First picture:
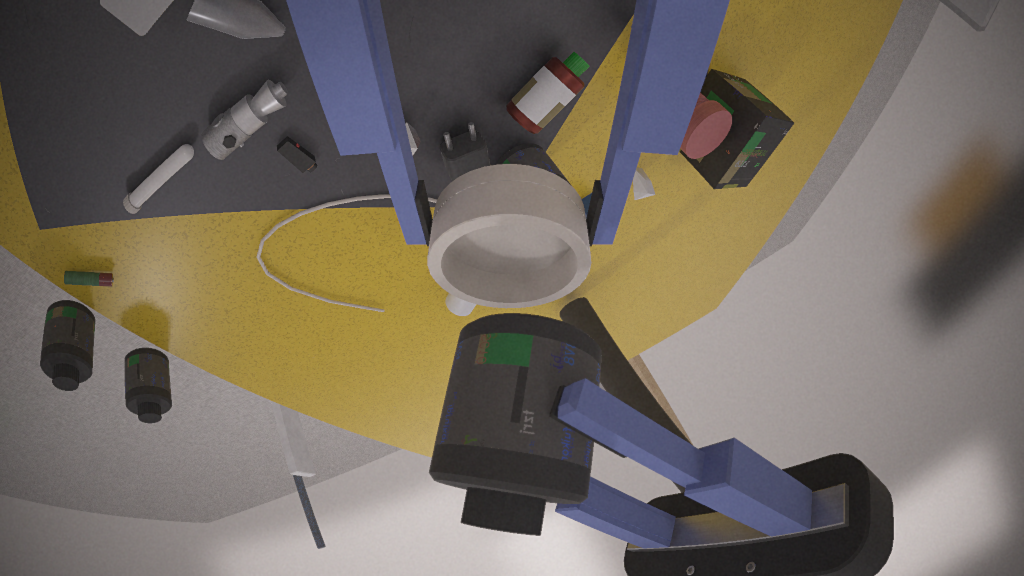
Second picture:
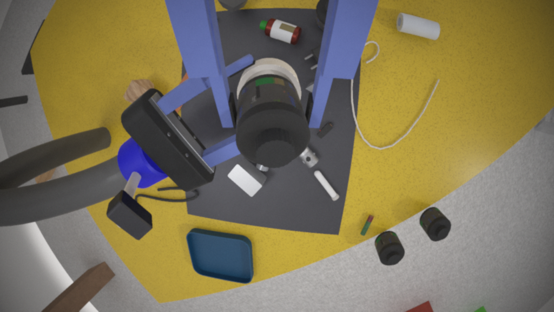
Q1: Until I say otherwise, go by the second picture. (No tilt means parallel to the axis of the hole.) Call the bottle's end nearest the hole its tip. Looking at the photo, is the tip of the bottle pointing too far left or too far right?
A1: It's pointing too far left.
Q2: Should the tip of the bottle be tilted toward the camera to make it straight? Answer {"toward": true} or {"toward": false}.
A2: {"toward": false}
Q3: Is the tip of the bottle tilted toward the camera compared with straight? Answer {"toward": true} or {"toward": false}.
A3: {"toward": true}
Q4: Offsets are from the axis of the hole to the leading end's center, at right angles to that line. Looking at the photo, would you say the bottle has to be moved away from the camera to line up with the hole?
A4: Yes
